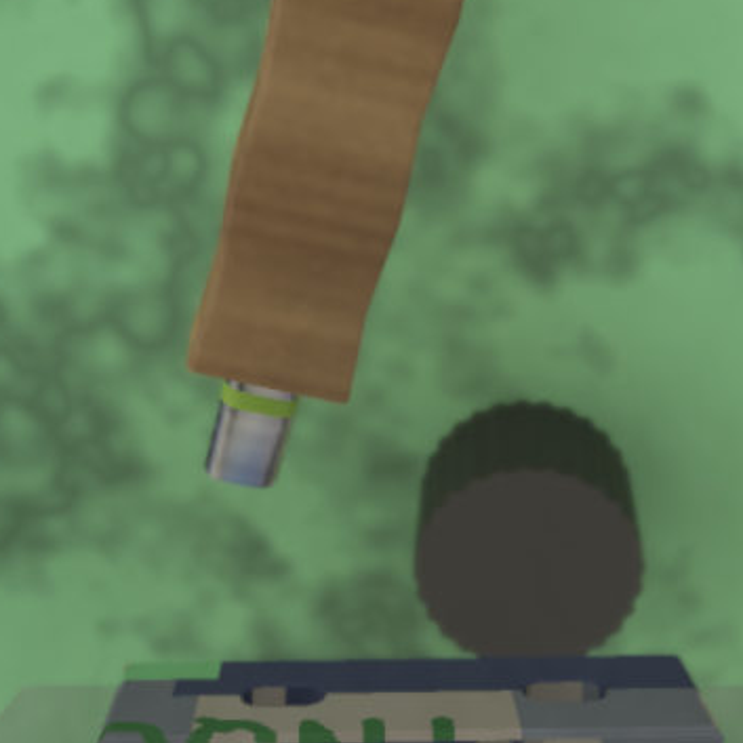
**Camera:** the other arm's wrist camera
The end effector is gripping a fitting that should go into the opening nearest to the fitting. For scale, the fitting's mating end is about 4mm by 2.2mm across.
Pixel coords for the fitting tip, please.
x=240, y=474
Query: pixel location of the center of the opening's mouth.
x=282, y=694
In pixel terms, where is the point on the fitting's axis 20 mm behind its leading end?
x=332, y=119
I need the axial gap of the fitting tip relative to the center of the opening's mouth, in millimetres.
12.1 mm
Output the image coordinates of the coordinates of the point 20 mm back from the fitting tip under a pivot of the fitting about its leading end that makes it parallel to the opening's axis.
x=230, y=88
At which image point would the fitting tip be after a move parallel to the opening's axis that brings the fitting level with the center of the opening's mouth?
x=245, y=689
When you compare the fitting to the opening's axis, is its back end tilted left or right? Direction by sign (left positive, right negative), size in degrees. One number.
-13.9
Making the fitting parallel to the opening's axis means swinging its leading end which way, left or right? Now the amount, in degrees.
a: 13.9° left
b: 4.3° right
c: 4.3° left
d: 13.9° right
d
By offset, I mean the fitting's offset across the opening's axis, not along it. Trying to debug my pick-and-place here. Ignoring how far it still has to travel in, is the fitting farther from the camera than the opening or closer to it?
Farther
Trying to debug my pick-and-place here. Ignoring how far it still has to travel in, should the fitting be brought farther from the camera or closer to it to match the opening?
Closer
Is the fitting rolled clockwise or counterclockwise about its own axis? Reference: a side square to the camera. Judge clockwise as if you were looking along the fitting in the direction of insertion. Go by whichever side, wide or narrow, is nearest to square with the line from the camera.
counterclockwise
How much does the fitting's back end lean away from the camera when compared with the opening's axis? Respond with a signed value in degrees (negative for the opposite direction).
-16.1
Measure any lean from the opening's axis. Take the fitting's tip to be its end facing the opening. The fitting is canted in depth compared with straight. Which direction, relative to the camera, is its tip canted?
Away from the camera
